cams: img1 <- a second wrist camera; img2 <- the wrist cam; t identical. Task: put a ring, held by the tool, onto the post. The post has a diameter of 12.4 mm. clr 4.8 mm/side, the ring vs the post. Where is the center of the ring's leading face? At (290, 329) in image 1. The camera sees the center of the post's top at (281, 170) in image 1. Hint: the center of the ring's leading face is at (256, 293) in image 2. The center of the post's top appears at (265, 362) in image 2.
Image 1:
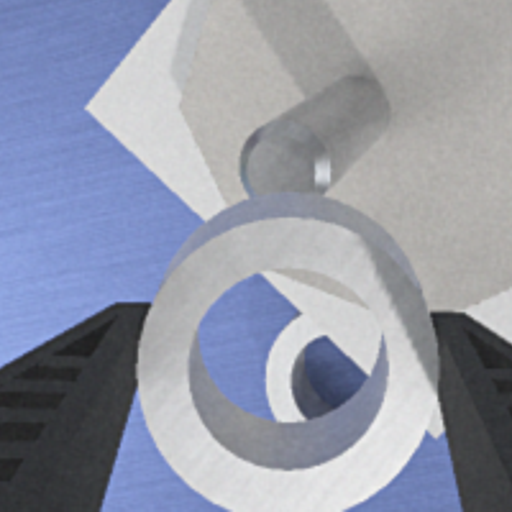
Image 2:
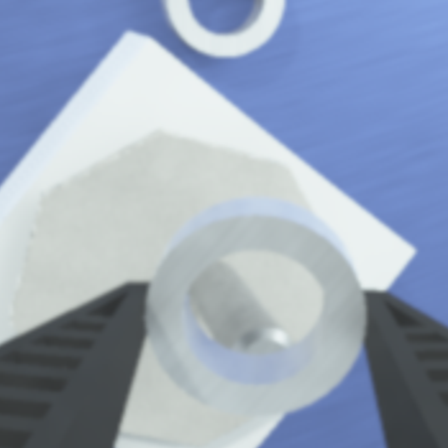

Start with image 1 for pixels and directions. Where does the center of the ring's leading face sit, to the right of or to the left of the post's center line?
right
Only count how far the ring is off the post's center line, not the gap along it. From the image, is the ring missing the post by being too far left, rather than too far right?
No
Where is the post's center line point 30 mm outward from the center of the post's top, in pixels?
(204, 231)
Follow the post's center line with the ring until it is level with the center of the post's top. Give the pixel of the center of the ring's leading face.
(309, 303)
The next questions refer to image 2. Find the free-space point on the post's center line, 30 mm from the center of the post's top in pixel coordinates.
(315, 435)
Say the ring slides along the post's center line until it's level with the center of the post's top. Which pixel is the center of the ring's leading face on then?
(243, 276)
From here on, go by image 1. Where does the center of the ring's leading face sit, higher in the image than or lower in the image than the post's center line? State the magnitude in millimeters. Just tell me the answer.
lower, 16.7 mm
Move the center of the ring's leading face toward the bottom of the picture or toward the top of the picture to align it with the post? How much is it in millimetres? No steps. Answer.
up, 16.7 mm
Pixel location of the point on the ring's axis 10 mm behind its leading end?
(288, 361)
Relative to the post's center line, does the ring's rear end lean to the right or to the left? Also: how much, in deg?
right, 14°
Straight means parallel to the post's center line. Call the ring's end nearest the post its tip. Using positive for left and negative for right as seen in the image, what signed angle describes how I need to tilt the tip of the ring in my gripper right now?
-14°
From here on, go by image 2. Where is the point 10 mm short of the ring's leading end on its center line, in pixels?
(255, 314)
